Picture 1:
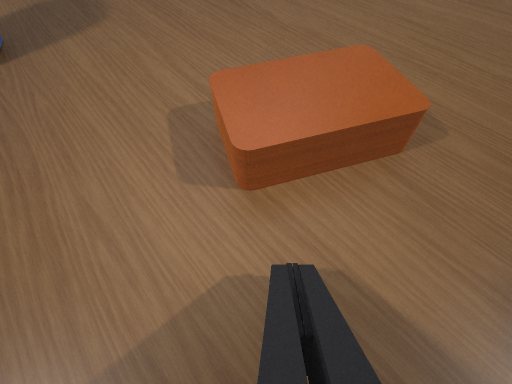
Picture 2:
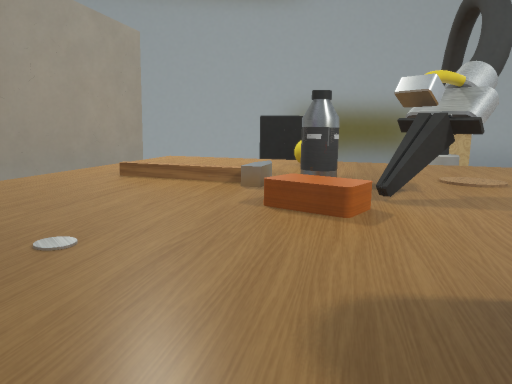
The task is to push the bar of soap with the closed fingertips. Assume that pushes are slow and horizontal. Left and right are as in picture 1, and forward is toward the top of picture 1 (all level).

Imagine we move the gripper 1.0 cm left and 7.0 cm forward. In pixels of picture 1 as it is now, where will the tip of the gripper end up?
[259, 139]

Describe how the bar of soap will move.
It slides, and turns clockwise by about 20° (seen from above).

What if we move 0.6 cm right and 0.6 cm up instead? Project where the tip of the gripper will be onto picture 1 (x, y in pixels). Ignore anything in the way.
[312, 272]

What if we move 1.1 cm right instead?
[321, 279]

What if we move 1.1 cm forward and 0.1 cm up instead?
[289, 248]
